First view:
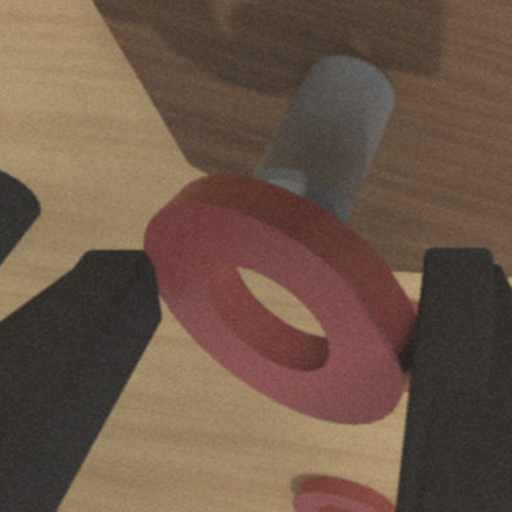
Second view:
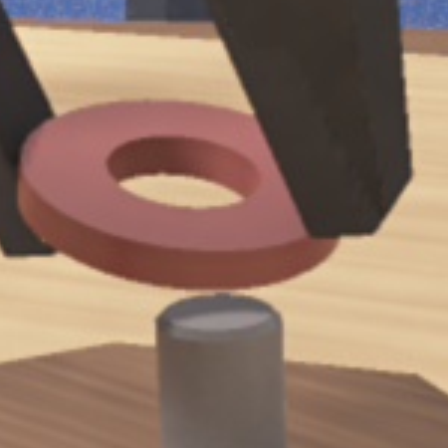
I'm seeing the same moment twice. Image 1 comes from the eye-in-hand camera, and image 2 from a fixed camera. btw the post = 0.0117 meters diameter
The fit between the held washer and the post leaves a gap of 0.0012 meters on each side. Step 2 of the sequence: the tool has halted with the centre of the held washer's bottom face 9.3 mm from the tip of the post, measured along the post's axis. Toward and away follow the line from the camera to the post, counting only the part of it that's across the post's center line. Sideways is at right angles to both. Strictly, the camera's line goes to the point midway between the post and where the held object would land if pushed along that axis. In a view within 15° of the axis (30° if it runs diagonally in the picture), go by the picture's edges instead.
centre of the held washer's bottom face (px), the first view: x=293, y=287
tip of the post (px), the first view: x=294, y=210
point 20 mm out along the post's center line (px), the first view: x=211, y=384
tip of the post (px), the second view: x=217, y=311
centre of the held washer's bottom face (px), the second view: x=178, y=210
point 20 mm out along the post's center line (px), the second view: x=208, y=101
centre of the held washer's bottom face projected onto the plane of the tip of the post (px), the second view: x=183, y=305
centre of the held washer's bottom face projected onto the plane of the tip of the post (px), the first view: x=325, y=213

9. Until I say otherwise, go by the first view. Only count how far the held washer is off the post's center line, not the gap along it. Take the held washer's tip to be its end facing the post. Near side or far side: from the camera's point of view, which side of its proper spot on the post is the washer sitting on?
Near side

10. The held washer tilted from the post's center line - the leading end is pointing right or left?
right

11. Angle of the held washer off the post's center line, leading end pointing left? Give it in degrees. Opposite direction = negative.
-14
